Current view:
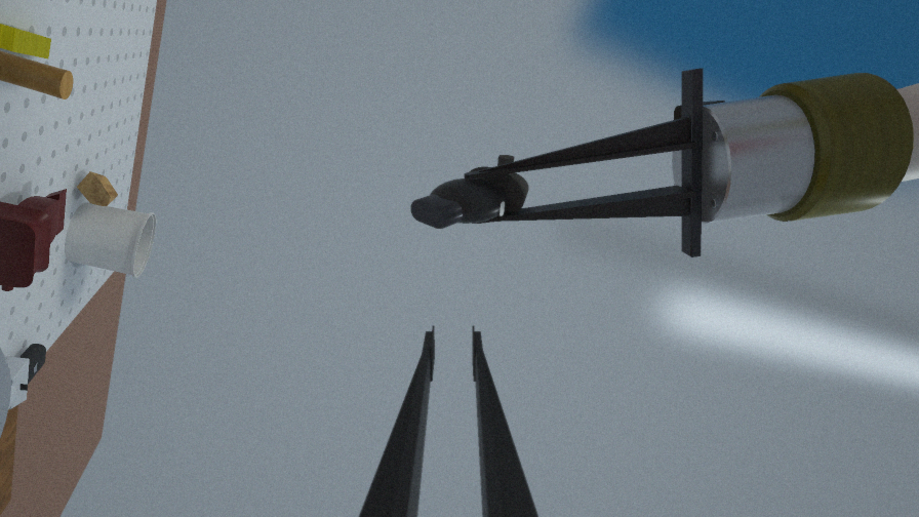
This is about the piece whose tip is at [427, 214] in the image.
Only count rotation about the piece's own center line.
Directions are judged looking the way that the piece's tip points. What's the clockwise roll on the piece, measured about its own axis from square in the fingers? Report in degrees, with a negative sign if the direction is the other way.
-14
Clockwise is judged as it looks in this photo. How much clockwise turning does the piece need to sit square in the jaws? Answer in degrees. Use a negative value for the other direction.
-14
